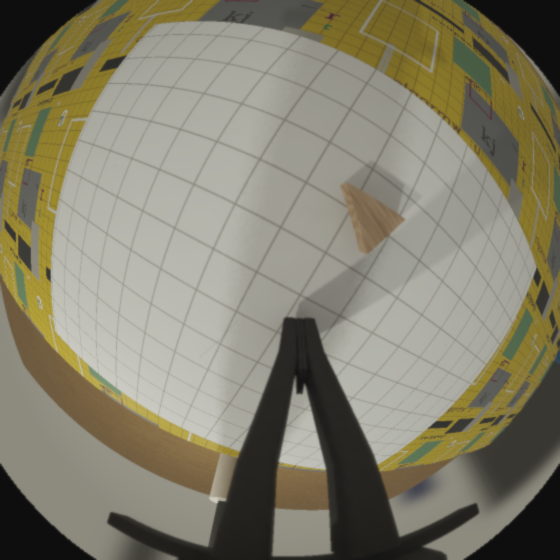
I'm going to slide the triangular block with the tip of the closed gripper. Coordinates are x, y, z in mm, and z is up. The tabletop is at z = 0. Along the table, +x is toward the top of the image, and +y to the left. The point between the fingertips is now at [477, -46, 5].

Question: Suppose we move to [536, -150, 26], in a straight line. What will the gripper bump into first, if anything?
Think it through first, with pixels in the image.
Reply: Path of the gripper's tip: [298, 330] to [468, 250]
Height above the table: 5 mm to 26 mm
Nothing is in the way.
Answer: Nothing
